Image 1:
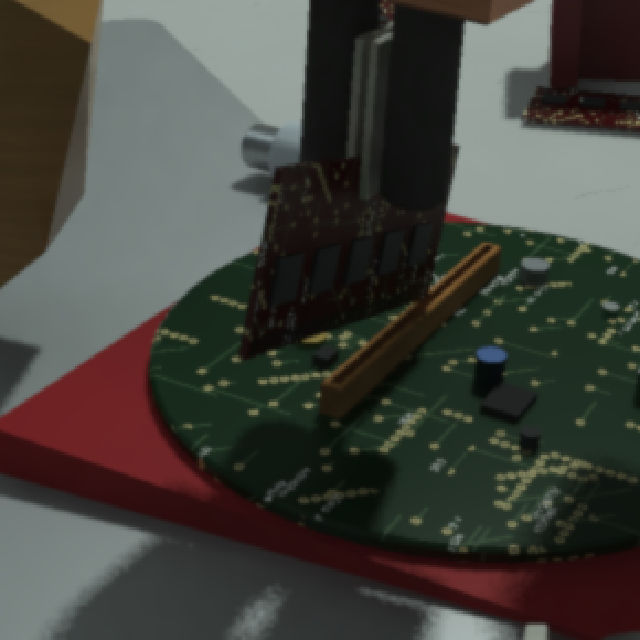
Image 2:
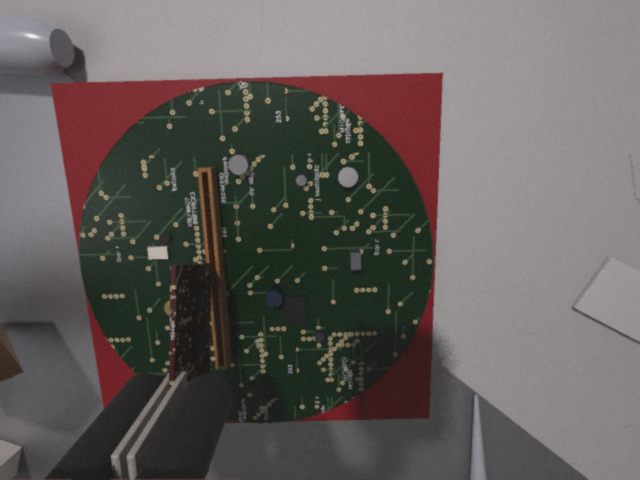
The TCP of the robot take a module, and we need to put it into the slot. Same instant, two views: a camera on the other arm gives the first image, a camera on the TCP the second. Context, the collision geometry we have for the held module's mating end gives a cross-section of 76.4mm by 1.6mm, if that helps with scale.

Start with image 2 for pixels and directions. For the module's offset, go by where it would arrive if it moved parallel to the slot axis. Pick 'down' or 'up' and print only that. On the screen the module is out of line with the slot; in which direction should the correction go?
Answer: up

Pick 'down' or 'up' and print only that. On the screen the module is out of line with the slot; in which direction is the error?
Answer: down

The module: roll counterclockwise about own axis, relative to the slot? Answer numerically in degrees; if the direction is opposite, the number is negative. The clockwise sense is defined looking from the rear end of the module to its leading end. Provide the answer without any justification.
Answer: -1

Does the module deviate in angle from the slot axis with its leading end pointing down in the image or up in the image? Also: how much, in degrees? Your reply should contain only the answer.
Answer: down, 15°
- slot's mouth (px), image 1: [420, 307]
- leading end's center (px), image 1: [343, 325]
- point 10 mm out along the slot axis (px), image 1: [424, 267]
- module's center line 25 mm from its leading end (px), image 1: [368, 207]
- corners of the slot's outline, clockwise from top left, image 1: [332, 378], [484, 245], [492, 248], [342, 381]
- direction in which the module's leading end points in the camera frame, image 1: [-0.21, 0.97, 0.10]
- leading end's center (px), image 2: [208, 365]
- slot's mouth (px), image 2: [213, 274]
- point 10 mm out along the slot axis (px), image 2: [205, 283]
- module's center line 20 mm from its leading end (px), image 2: [190, 383]
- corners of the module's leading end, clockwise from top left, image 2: [207, 267], [211, 267], [209, 465], [204, 465]
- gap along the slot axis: 10 mm
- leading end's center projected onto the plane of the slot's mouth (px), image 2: [215, 352]
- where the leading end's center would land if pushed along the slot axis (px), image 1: [340, 366]
